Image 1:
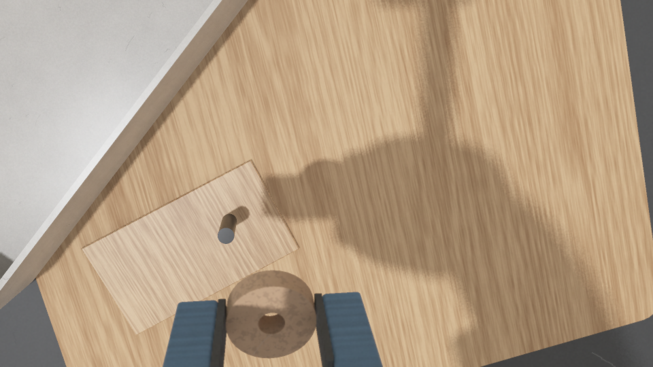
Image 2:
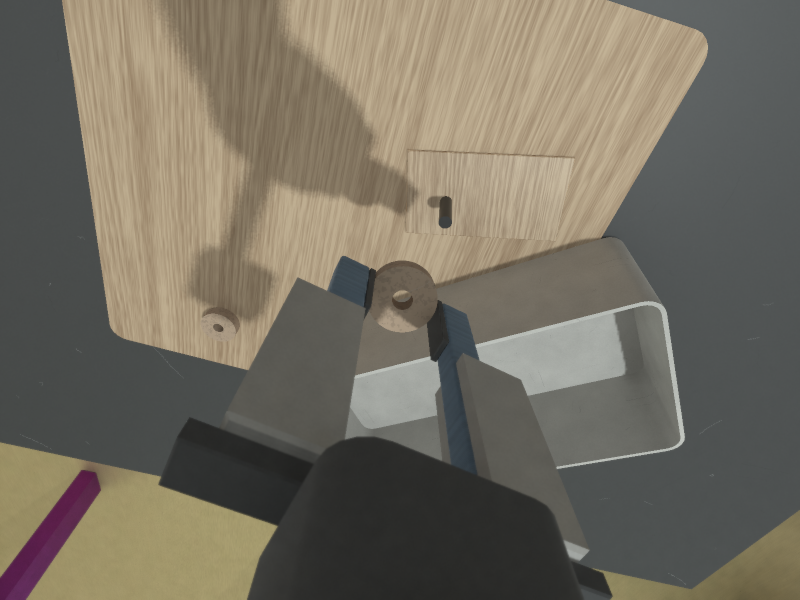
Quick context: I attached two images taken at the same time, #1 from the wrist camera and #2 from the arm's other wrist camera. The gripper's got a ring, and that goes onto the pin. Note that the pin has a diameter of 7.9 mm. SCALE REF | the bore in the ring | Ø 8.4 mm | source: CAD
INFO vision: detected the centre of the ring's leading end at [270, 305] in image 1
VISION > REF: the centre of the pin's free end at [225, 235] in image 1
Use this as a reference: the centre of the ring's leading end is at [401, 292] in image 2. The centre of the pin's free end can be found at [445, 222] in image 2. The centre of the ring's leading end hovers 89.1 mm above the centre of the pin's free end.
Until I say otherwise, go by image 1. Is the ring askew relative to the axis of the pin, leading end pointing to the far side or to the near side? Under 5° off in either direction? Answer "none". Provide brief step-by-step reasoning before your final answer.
Leading end at [270, 305]
10 mm back along its center line: [271, 326]
If it were straight, that would be at [271, 318]
The difference has a component of 8.6 px to the far side
At about 3.07 px/mm, that's 8.6 / 3.07 = 2.8 mm
Its rear end leans asin(2.8 / 10) = 16° that way, so its leading end points to the near side
So: near side

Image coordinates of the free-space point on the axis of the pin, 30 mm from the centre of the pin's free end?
[221, 254]

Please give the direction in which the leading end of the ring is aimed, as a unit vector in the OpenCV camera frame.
[-0.13, -0.43, 0.90]

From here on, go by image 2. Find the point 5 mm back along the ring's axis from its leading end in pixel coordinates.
[402, 296]

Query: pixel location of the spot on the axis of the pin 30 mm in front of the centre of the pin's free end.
[444, 247]

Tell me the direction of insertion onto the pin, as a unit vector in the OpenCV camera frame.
[0.10, -0.57, 0.81]

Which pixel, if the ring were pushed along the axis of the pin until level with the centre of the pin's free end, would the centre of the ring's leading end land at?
[416, 206]

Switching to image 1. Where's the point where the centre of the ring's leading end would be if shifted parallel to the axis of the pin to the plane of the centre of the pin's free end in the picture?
[267, 234]
